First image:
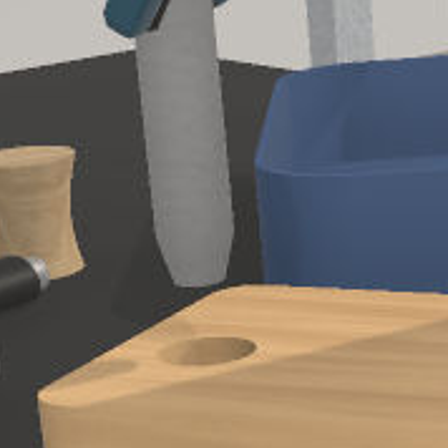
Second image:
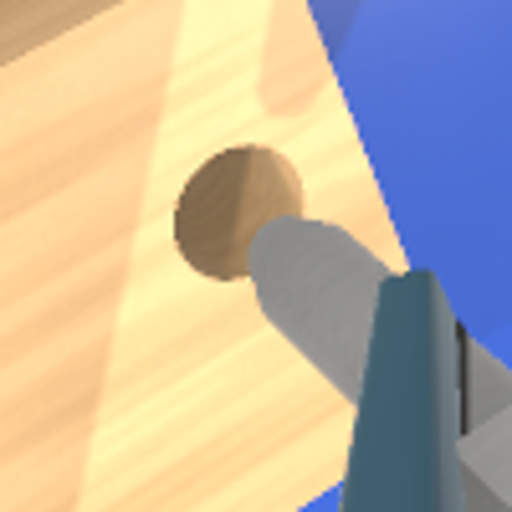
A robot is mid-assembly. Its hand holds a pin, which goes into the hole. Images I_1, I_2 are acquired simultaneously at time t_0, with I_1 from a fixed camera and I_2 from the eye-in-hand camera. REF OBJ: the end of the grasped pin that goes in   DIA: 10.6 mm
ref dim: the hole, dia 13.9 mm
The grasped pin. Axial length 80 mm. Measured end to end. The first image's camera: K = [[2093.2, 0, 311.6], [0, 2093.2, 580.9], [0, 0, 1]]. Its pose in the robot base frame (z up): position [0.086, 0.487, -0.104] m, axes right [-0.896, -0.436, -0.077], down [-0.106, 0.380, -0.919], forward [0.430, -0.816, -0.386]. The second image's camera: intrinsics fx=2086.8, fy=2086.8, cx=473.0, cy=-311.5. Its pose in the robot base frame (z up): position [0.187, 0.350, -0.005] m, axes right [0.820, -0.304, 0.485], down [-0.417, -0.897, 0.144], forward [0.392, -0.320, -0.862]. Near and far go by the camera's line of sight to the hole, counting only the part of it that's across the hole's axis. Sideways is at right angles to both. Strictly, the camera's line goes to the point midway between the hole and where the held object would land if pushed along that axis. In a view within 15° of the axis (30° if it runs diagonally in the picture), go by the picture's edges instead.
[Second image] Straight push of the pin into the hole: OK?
Yes. It's lined up and straight, so push it straight in.
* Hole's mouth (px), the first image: (206, 351)
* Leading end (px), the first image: (199, 280)
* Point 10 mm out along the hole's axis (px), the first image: (199, 280)
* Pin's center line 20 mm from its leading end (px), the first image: (184, 133)
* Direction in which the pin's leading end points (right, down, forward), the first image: [0.08, 0.92, 0.39]
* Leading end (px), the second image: (281, 251)
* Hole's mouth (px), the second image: (239, 212)
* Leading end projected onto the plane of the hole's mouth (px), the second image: (239, 212)
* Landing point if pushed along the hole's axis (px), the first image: (206, 351)
